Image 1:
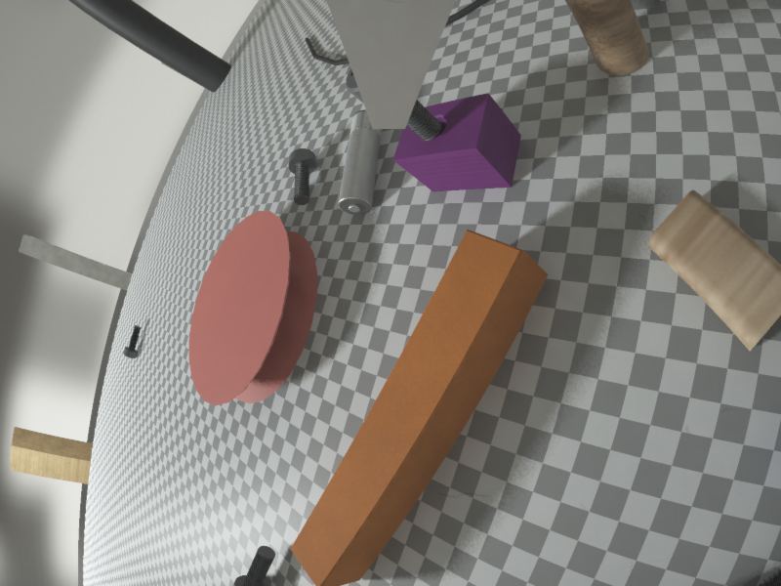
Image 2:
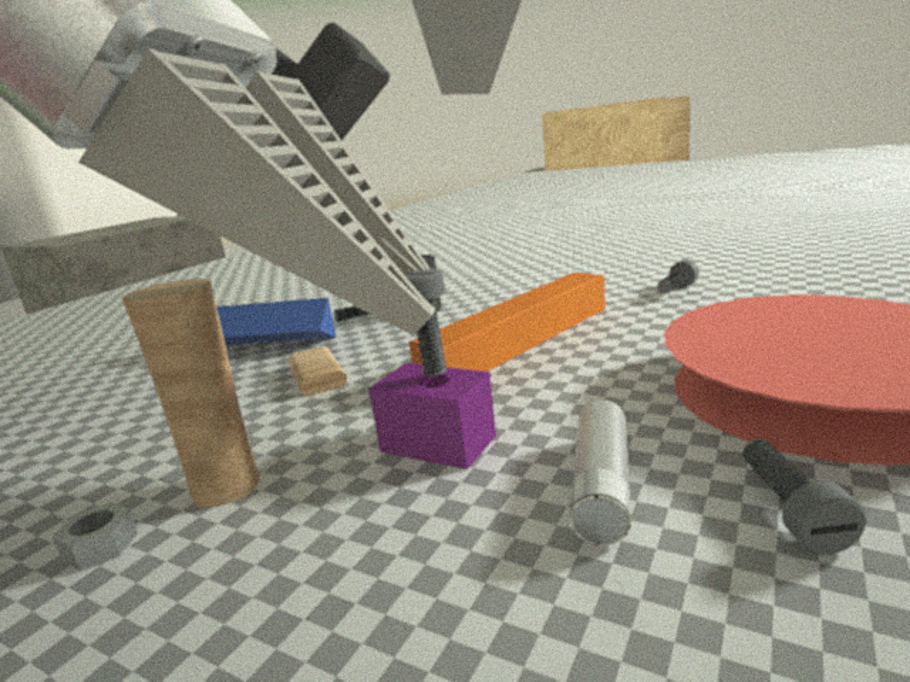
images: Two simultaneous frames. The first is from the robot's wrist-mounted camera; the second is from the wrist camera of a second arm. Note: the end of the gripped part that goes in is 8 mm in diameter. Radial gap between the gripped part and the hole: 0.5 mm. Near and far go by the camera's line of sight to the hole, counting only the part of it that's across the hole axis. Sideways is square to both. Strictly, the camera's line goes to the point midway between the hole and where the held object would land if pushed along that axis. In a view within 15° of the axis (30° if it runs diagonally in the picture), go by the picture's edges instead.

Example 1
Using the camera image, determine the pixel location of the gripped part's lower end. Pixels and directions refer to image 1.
(431, 130)
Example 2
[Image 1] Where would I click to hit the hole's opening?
(434, 127)
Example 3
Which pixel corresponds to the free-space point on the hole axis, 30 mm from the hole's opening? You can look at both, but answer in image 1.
(372, 71)
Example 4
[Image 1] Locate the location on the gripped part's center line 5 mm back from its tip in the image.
(422, 122)
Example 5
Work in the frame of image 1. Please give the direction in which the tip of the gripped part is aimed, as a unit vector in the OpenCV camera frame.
[0.62, 0.27, 0.74]
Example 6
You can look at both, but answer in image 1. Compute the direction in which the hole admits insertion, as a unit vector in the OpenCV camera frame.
[0.65, 0.29, 0.70]
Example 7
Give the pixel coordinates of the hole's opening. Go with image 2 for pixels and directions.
(433, 381)
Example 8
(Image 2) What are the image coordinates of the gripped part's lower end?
(435, 371)
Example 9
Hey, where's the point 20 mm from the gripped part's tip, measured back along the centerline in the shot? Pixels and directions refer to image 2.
(424, 313)
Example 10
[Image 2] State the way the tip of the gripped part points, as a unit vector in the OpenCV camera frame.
[0.15, 0.94, 0.29]
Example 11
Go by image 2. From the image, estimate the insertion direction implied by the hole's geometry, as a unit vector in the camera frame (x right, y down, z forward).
[0.11, 0.94, 0.33]
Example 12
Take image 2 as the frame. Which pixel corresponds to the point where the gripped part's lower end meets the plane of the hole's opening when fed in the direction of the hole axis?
(436, 377)
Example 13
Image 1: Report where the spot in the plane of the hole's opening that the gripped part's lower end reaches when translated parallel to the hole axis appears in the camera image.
(434, 134)
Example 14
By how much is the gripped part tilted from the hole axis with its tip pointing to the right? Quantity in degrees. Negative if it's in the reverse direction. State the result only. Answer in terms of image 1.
-1
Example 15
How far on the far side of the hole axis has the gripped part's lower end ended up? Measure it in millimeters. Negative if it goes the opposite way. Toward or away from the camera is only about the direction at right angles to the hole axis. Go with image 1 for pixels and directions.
-2.7
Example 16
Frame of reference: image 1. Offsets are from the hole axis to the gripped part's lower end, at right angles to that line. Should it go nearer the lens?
No
